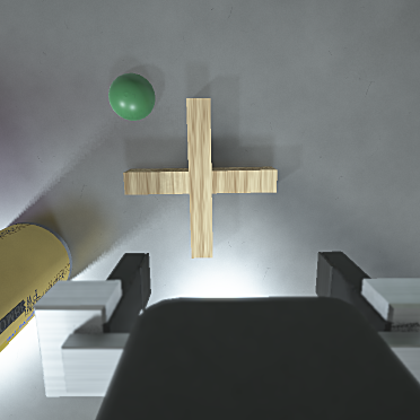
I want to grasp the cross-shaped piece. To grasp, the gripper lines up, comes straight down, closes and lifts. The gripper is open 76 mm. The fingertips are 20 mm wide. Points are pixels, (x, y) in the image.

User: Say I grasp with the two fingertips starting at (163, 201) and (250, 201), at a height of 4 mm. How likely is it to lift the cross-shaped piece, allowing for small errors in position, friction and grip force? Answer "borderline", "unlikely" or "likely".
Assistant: borderline
